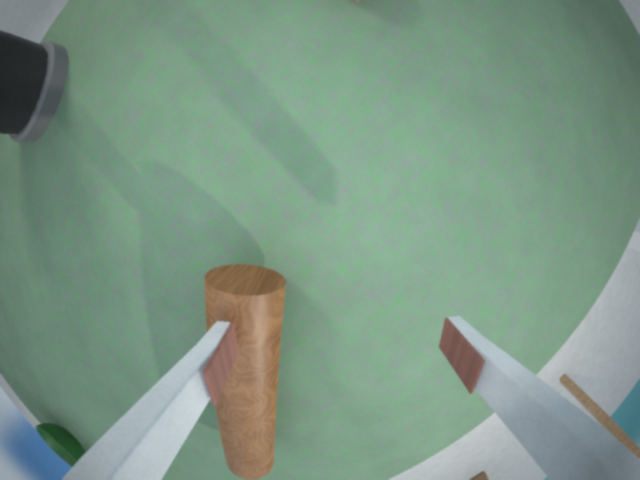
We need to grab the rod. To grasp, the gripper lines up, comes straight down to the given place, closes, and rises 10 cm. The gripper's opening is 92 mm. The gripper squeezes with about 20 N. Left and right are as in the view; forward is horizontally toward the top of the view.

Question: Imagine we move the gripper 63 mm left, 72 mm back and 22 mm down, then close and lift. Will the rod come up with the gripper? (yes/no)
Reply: yes
